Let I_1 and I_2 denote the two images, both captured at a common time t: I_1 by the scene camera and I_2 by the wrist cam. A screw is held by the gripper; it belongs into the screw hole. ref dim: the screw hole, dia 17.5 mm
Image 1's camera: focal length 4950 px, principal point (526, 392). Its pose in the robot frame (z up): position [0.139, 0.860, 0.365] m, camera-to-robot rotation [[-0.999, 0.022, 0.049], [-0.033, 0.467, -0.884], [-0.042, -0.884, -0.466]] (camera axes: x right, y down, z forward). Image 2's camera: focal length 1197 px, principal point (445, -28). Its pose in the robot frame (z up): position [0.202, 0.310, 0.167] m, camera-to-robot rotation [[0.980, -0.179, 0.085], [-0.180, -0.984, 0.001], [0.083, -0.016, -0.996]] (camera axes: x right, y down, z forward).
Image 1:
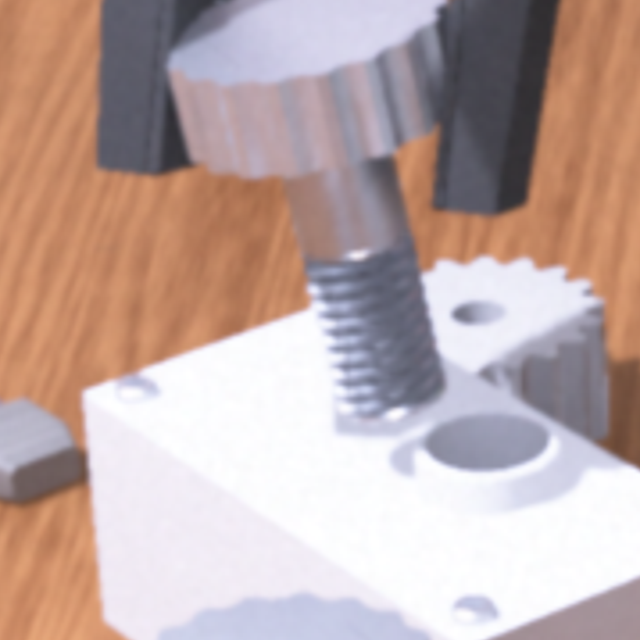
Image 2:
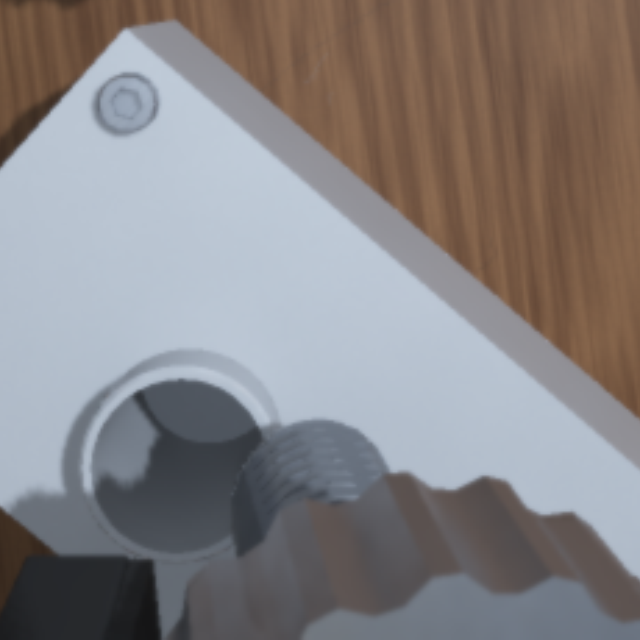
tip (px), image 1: (392, 398)
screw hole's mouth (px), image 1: (487, 442)
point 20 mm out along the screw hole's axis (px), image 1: (480, 312)
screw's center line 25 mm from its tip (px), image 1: (354, 234)
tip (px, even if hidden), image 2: (311, 496)
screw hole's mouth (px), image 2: (179, 466)
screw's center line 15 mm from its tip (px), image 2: (335, 570)
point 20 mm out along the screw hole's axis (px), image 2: (146, 560)
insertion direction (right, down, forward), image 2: [-0.08, 0.02, 1.00]
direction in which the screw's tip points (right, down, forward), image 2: [-0.24, 0.01, 0.97]
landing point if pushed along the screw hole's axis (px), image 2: (312, 475)
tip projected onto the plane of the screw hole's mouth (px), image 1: (394, 431)

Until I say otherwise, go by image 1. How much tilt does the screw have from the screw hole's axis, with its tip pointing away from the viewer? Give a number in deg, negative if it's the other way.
-2.9

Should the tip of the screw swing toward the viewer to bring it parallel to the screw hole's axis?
no

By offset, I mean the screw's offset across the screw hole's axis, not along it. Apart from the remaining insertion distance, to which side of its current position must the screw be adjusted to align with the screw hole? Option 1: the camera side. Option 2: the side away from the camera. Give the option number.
1

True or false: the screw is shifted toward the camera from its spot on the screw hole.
False

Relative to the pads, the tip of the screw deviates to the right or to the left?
right

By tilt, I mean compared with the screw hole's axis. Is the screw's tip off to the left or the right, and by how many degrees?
The right, 8.9°
